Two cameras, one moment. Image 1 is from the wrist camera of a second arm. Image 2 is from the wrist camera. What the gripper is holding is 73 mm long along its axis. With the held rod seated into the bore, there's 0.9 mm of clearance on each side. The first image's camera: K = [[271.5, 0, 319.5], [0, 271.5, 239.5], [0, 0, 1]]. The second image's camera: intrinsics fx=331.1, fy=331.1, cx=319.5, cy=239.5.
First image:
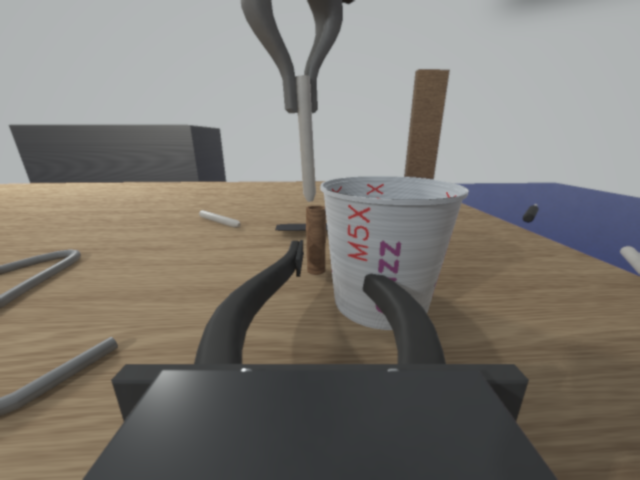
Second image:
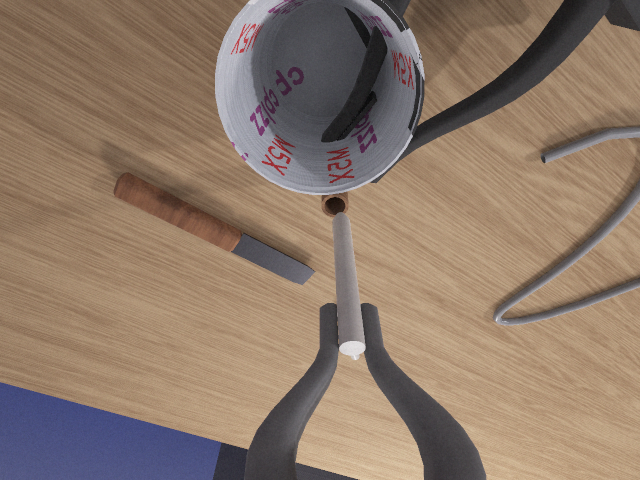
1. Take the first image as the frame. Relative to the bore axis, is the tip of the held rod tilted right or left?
right

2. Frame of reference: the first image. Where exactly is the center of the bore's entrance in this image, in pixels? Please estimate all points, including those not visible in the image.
[315, 207]

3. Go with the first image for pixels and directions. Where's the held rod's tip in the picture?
[310, 201]

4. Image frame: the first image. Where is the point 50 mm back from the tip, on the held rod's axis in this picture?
[305, 120]

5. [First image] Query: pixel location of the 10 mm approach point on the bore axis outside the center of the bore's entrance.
[315, 192]

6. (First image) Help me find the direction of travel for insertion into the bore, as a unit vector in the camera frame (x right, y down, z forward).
[0.00, 0.94, 0.35]

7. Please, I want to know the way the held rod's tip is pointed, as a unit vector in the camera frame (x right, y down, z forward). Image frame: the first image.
[0.05, 0.94, 0.35]

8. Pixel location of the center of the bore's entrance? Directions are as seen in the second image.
[334, 206]

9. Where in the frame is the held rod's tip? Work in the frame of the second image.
[340, 215]

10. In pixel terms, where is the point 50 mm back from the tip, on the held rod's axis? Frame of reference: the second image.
[347, 293]

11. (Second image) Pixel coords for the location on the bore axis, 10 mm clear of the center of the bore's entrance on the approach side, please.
[335, 217]

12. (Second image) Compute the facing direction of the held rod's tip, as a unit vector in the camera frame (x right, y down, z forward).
[-0.01, -0.65, 0.76]

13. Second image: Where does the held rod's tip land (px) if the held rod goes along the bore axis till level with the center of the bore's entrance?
[340, 210]

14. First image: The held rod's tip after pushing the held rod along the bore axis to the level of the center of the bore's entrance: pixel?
[310, 207]

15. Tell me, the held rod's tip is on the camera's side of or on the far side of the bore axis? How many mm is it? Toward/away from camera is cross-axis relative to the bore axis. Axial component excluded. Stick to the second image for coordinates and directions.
far side, 2.9 mm

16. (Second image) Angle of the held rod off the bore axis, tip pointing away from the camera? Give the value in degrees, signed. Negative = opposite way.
-2.1

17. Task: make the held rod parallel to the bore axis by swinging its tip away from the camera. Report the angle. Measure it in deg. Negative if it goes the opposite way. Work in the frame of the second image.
2.1
